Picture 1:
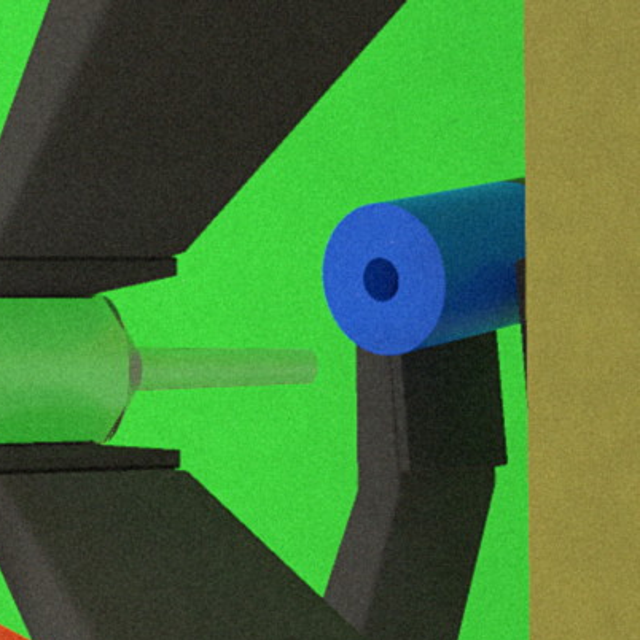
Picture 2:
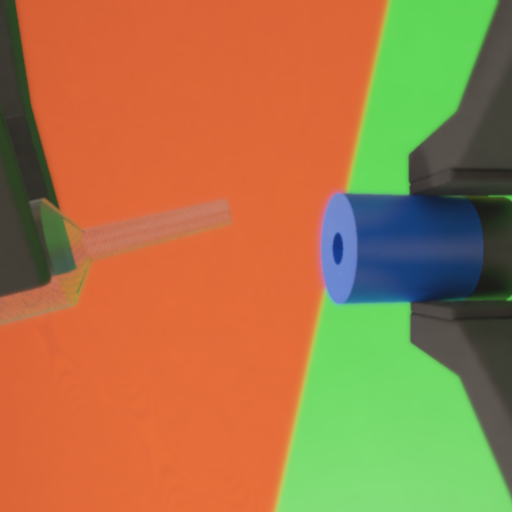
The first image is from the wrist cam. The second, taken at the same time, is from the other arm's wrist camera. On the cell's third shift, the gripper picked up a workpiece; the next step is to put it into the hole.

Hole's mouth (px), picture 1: (380, 279)
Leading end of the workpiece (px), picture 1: (308, 366)
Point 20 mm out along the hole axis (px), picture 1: (219, 314)
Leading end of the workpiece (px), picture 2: (229, 210)
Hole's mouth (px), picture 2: (337, 248)
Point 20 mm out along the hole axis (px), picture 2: (178, 248)
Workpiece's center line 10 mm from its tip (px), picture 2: (142, 232)
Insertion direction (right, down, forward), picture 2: [0.93, -0.01, 0.37]
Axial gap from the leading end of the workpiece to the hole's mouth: 15.1 mm
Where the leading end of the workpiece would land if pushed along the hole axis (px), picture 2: (353, 213)
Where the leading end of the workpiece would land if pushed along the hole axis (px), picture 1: (429, 336)
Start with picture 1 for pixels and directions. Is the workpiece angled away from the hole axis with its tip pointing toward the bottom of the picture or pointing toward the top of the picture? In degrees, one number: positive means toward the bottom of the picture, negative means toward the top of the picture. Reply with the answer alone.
11
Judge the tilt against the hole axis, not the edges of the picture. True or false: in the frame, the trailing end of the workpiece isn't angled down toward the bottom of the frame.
True
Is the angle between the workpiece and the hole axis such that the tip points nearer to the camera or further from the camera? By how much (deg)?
Nearer, 14°
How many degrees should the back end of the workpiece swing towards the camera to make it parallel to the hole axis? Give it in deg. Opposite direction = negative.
14
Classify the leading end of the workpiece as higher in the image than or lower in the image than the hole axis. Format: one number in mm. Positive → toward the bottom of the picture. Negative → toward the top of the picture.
6.1
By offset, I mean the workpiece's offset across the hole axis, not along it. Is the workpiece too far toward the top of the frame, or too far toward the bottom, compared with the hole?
Too far toward the bottom
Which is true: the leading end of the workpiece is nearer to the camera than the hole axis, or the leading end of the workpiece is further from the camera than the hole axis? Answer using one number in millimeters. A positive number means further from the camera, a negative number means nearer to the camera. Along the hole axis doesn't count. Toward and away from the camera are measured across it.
-4.0
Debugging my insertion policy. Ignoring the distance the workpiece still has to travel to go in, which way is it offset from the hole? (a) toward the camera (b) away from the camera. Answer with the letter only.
a
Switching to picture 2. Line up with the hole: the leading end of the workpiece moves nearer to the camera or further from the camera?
Further
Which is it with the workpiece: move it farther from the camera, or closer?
Move it farther from the camera, 5.8 mm.
